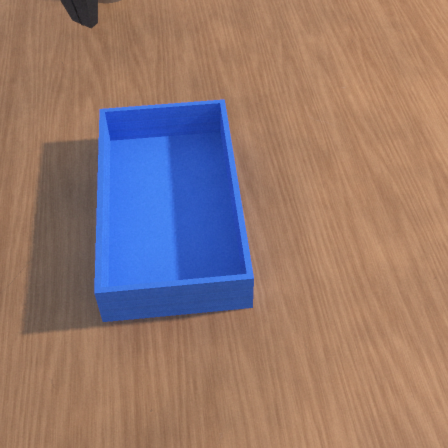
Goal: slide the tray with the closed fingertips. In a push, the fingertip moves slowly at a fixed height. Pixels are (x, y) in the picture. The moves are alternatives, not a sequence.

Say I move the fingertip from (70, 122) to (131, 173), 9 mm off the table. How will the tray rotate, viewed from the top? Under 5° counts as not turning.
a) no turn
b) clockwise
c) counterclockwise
b

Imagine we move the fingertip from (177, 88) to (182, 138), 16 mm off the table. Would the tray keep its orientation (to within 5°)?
Yes

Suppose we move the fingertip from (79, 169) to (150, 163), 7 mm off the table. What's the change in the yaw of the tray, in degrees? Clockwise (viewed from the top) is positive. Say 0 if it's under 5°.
21

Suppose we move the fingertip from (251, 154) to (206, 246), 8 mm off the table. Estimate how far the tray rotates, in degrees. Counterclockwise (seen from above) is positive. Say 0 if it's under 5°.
-12

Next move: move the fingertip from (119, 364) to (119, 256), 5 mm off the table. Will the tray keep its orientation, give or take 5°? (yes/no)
no

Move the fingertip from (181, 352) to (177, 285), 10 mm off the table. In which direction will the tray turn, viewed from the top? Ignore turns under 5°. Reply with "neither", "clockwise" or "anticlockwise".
neither
